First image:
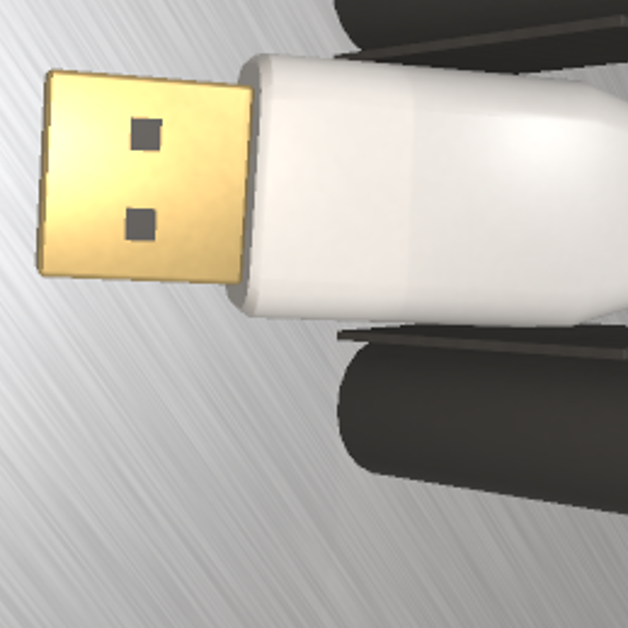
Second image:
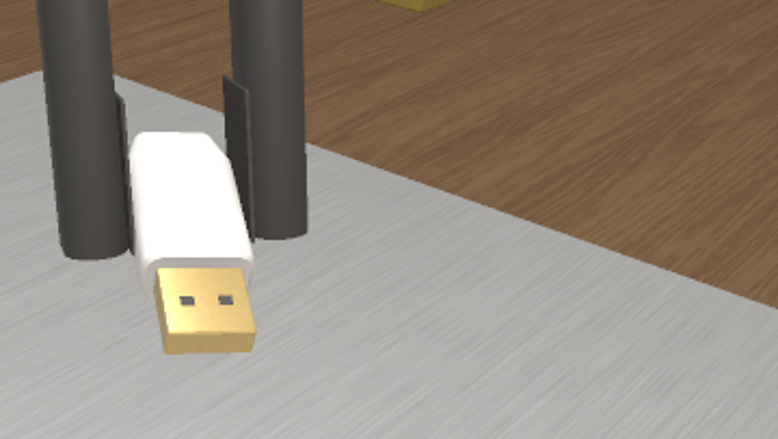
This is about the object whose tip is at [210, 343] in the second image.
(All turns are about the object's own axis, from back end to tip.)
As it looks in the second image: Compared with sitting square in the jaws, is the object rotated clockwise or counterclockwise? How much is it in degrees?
5° clockwise
